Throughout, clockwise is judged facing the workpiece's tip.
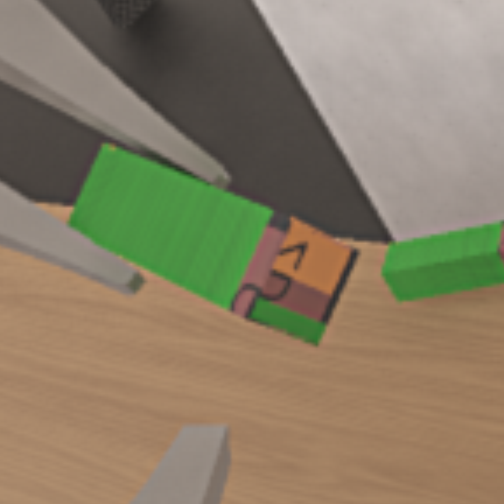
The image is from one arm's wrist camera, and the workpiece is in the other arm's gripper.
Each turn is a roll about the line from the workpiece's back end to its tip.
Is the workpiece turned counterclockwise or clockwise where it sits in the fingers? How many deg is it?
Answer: counterclockwise, 19 degrees

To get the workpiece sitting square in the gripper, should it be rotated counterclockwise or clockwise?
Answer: clockwise
